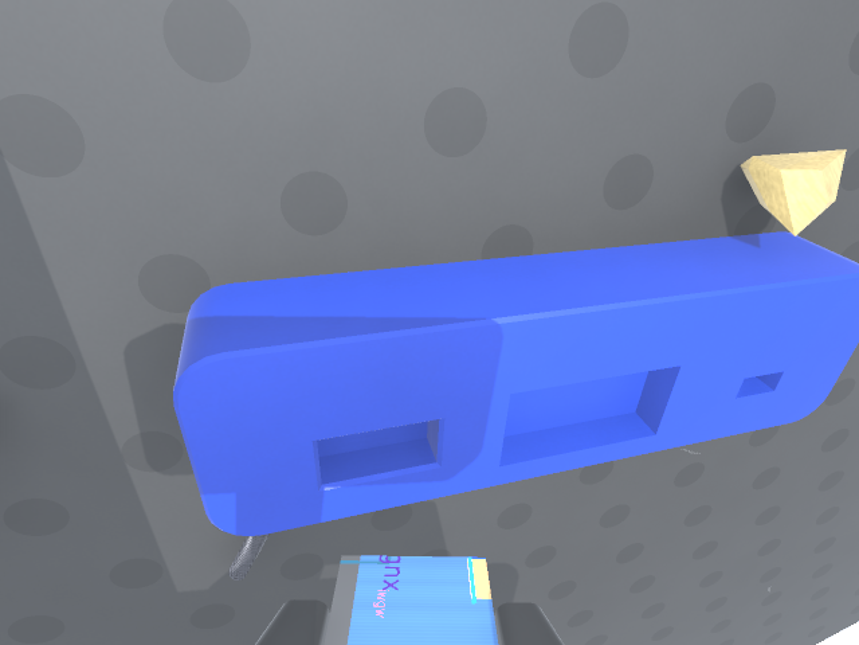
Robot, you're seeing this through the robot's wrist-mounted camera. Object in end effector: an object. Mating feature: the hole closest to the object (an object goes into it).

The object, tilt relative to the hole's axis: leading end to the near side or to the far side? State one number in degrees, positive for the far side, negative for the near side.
16
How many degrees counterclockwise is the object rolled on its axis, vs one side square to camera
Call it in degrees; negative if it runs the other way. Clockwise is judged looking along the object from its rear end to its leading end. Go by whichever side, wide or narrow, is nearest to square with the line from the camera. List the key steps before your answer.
Across its leading end, its midline runs from [342, 581] to [483, 583]
Square to the camera, that would run from [342, 581] to [483, 583]
So it's rolled about 0°
Final answer: 0
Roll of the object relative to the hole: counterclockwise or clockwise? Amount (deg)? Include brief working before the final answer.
Across its leading end, its midline runs from [342, 581] to [483, 583]
Matched to the hole, that would run from [342, 583] to [483, 582]
So it's rolled about 2° clockwise
Final answer: clockwise, 2°
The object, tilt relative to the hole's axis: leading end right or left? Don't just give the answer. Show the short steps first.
Leading end at [413, 582]
10 mm back along its center line: [411, 636]
If it were straight, that would be at [429, 643]
The difference has a component of 15.4 px left
At about 6.83 px/mm, that's 15.4 / 6.83 = 2.3 mm
Its rear end leans asin(2.3 / 10) = 13° that way, so its leading end points right
Final answer: right
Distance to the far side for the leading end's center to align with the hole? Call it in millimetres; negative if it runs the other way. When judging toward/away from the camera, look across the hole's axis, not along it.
-4.9
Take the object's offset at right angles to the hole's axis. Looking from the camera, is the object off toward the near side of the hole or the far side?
Far side
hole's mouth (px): [381, 455]
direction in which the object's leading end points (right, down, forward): [-0.01, -0.33, 0.94]
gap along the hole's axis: 24.5 mm
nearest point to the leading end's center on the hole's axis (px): [412, 565]
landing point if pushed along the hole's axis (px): [382, 472]
